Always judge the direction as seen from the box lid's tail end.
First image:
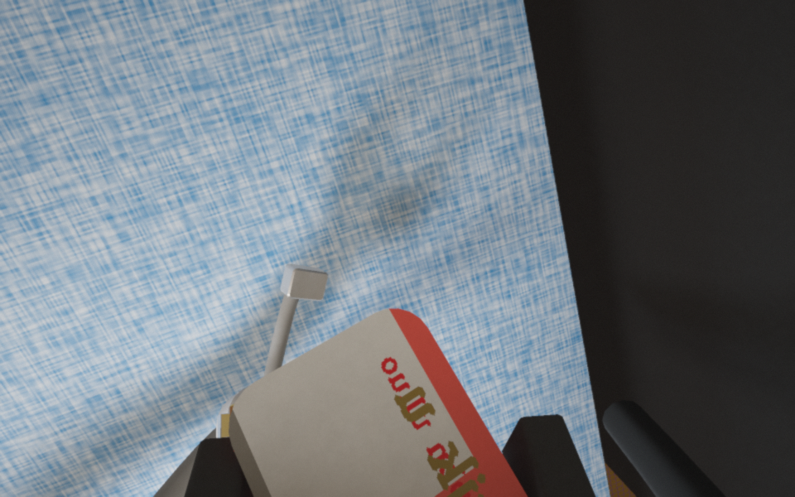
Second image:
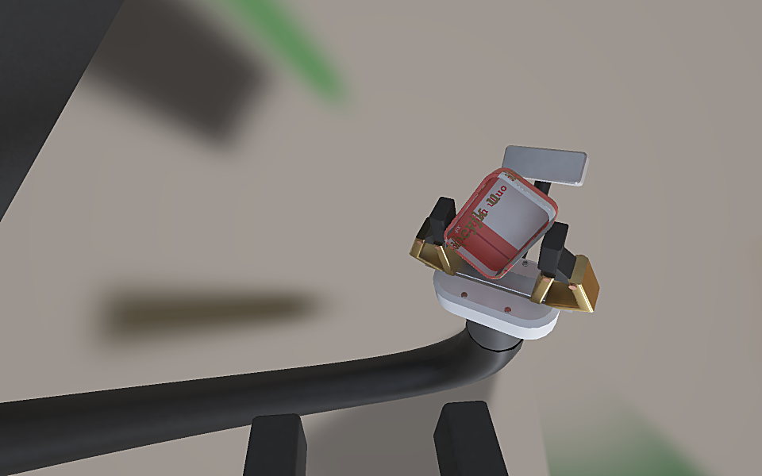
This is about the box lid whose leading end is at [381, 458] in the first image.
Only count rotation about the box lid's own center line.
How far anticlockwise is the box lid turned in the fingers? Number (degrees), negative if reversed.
27.3

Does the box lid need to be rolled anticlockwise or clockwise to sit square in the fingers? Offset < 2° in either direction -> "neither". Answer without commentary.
Clockwise
